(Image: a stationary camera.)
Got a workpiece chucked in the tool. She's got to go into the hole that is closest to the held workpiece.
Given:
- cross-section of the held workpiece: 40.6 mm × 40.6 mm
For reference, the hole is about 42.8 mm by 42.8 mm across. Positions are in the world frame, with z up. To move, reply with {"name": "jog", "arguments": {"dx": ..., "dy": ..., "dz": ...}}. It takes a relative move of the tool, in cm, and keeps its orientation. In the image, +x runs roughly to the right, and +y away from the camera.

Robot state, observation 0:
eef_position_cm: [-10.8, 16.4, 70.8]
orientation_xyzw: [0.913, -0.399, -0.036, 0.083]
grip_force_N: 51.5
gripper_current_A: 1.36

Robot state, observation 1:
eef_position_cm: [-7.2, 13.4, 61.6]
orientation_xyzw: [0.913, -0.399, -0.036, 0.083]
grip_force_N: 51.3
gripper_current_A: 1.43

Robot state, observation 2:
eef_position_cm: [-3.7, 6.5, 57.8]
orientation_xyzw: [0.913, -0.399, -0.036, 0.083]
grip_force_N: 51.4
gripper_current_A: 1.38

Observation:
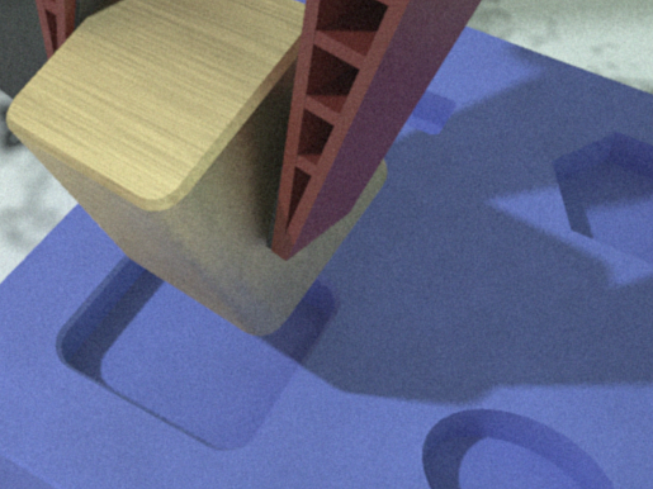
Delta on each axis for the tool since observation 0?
[7.1, -9.9, -13.0]

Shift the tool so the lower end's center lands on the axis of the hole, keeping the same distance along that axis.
{"name": "jog", "arguments": {"dx": -1.0, "dy": -0.7, "dz": 0.0}}
